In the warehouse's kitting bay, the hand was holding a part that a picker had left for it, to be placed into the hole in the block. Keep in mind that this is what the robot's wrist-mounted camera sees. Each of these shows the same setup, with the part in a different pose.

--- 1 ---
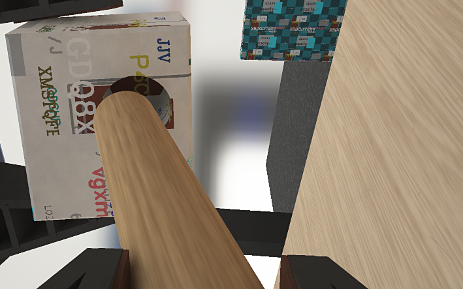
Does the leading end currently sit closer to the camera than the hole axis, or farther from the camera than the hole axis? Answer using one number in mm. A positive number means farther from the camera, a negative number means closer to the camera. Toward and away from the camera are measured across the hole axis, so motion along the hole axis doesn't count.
0.7
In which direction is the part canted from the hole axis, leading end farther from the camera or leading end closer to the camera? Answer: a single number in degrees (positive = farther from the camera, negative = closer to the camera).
-2.0
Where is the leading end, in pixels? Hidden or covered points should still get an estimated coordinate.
(124, 119)

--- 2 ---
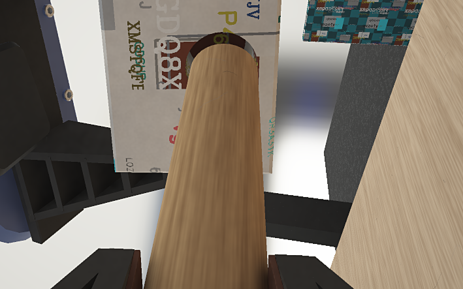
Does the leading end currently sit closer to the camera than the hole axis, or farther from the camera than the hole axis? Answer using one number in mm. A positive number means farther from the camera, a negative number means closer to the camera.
-1.7
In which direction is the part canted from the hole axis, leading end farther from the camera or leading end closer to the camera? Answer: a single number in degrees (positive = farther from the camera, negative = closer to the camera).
-11.9
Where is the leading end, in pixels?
(223, 71)

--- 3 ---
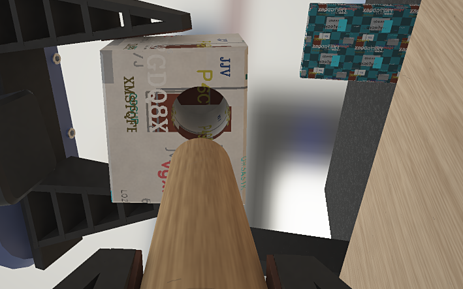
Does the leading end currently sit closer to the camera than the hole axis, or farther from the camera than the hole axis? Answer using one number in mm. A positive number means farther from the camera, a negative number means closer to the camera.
4.2
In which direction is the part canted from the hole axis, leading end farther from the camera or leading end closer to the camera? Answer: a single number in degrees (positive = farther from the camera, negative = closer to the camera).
9.4
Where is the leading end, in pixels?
(200, 166)

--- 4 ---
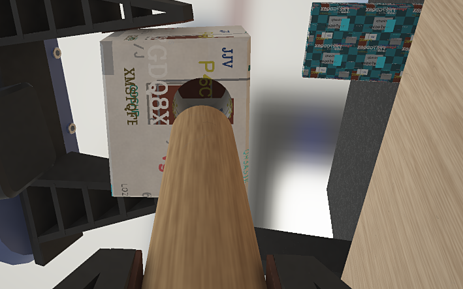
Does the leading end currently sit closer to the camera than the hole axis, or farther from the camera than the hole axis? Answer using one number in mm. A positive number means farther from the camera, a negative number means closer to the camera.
-0.5
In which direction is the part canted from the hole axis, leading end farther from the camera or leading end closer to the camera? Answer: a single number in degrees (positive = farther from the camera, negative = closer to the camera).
0.0
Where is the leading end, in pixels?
(201, 133)

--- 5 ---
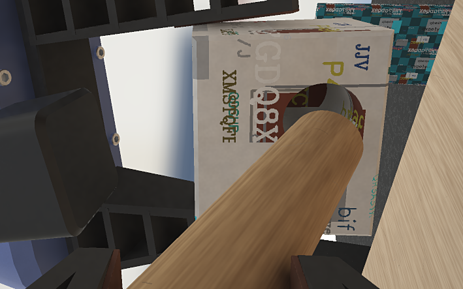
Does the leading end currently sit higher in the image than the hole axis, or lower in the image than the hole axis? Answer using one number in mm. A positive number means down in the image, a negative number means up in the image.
2.4
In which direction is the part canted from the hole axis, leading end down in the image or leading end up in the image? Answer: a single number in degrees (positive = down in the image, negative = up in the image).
-2.1
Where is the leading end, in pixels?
(326, 141)

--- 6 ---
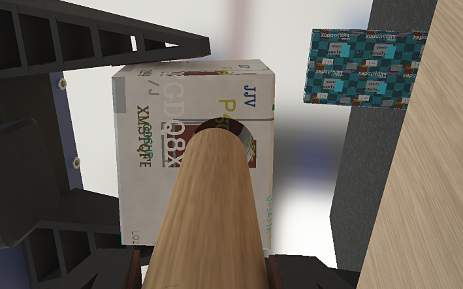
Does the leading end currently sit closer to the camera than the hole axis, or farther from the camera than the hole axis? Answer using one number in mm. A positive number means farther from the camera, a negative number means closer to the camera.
-2.4
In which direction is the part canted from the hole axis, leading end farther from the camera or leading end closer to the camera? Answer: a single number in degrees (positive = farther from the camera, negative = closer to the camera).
3.5
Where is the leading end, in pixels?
(215, 156)

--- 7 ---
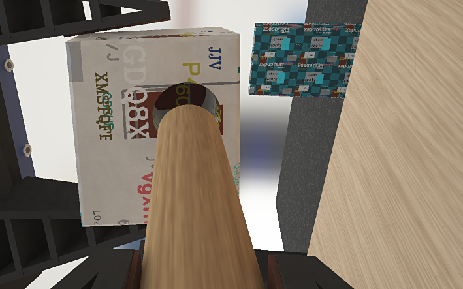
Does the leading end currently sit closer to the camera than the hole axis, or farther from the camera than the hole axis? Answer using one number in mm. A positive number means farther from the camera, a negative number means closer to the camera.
1.8
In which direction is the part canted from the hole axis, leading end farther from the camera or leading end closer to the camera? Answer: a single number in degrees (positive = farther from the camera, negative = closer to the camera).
-1.7
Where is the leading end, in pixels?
(188, 132)

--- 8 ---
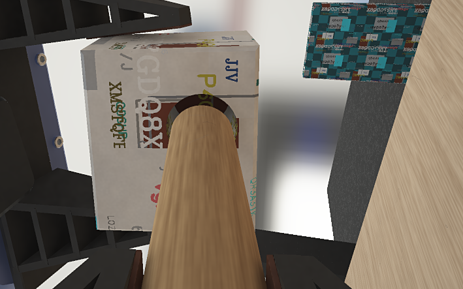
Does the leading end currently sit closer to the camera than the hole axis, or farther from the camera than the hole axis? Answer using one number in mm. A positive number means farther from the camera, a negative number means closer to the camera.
0.0
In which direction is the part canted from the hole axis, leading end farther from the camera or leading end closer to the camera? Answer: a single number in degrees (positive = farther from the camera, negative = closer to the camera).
0.0
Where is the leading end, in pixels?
(201, 133)
